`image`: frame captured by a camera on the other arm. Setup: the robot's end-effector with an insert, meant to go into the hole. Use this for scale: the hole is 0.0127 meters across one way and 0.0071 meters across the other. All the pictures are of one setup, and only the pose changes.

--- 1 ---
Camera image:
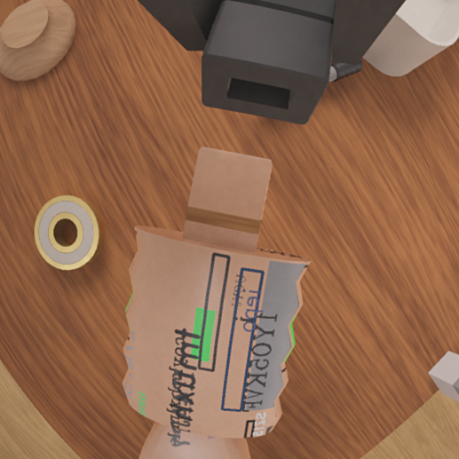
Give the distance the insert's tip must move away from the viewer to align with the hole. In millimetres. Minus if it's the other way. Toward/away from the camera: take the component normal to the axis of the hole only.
7
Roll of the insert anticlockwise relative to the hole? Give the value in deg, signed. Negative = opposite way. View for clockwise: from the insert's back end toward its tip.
6
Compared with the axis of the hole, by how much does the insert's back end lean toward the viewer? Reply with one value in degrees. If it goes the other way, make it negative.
-17
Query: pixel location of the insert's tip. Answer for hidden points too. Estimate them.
(237, 155)
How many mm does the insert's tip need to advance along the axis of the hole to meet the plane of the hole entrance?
17 mm

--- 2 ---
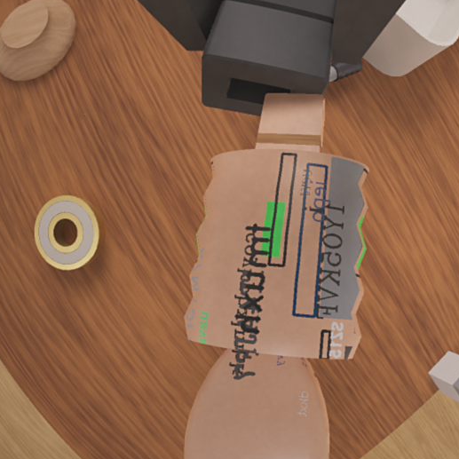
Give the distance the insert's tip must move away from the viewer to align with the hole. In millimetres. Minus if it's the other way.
0
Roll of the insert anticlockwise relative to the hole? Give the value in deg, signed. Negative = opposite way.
19
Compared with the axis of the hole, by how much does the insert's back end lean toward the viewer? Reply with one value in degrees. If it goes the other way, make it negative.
2
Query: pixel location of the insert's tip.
(296, 101)
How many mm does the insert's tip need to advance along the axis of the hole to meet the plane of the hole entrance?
0 mm

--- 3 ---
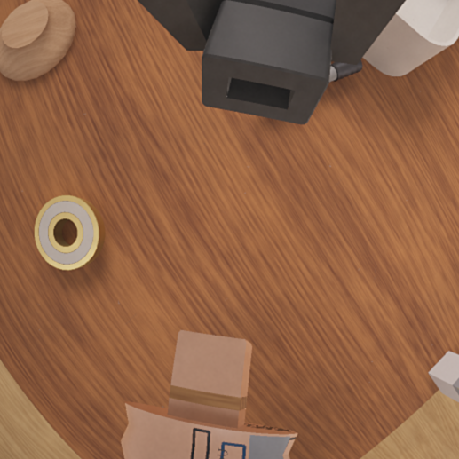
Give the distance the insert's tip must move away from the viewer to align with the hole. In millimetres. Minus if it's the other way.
-1
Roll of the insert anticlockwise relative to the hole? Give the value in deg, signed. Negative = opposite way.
16
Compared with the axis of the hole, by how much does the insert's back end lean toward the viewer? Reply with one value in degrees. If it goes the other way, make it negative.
11
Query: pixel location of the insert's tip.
(216, 337)
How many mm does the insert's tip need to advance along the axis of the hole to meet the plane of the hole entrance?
45 mm

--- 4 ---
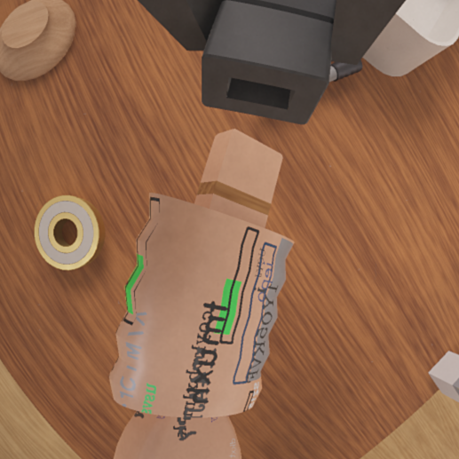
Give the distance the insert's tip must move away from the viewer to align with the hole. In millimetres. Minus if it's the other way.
2
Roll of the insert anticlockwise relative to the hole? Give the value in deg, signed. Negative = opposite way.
-32
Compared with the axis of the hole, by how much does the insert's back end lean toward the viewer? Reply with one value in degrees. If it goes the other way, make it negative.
-6
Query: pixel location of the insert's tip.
(250, 144)
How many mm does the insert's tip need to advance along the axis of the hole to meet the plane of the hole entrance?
12 mm
